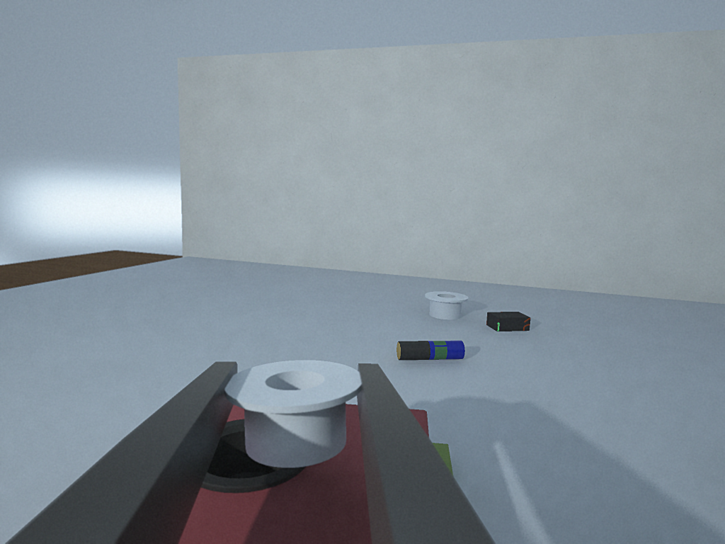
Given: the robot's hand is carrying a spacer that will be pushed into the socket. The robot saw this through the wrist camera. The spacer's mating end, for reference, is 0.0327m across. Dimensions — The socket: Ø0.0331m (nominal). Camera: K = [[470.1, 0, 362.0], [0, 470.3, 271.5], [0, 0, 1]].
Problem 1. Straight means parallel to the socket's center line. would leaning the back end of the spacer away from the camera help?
no
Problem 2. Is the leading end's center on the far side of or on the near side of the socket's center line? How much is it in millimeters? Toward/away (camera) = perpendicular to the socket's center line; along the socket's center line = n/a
16.8 mm to the near side
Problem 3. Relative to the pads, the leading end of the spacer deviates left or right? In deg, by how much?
3 degrees right
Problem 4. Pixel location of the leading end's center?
[296, 441]
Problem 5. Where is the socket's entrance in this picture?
[248, 447]
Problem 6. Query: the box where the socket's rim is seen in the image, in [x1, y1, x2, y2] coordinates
[199, 425, 293, 474]
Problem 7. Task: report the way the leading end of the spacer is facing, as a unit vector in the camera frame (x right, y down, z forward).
[0.01, 0.99, 0.11]
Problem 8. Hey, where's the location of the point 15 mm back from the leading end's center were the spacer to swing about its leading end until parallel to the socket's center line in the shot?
[297, 399]
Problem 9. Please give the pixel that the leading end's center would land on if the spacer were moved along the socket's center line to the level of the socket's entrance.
[296, 471]
